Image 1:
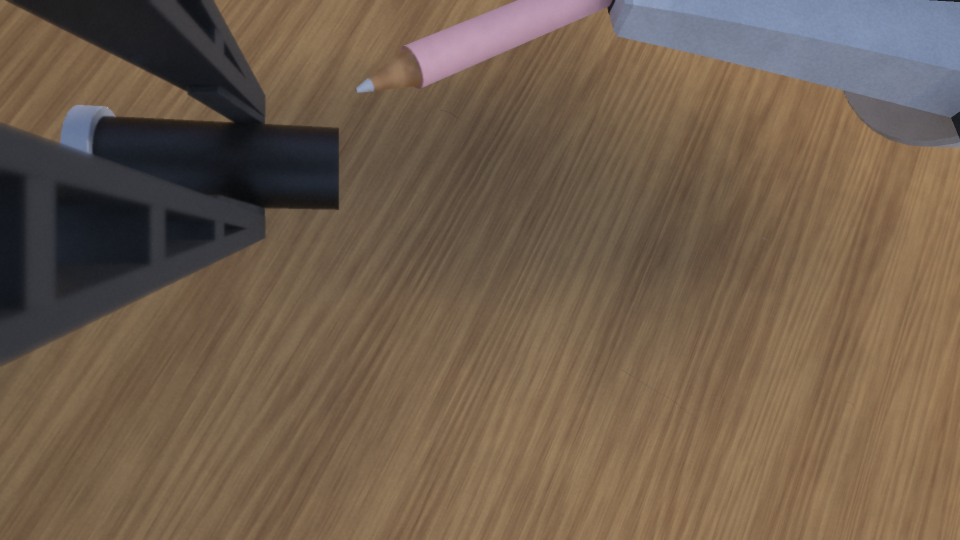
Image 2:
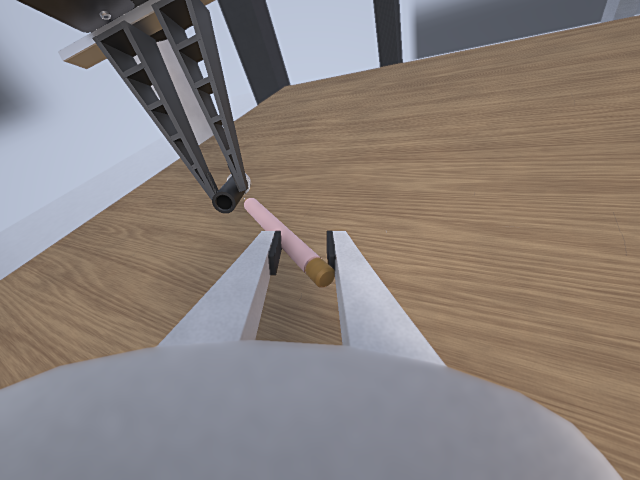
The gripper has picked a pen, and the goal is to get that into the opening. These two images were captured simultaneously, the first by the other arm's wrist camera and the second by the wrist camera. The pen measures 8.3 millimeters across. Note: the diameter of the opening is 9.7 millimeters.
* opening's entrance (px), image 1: (338, 169)
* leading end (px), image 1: (356, 90)
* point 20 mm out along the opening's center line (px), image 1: (447, 173)
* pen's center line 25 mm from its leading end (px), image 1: (466, 44)
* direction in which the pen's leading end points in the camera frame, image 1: [-0.80, 0.47, -0.36]
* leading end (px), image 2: (244, 198)
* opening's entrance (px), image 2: (223, 202)
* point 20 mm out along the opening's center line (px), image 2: (213, 216)
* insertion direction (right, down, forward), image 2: [0.00, -0.49, 0.87]
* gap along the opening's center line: 3 mm
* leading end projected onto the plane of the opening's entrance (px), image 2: (245, 196)
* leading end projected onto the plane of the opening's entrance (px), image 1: (338, 89)
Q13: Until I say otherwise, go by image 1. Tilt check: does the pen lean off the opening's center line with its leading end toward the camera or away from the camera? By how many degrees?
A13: toward, 17°
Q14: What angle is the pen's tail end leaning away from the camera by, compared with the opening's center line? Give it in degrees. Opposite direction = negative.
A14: +17
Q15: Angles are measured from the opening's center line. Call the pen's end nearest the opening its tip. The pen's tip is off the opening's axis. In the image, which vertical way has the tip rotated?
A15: Down
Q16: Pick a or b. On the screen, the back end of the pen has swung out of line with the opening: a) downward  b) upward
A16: b
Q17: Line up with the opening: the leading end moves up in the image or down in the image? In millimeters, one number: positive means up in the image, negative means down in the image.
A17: -14
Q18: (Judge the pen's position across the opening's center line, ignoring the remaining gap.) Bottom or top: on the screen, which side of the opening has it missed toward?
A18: top
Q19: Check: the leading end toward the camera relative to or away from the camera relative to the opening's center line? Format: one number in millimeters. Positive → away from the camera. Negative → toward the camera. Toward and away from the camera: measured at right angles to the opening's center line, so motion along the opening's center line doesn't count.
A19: +4
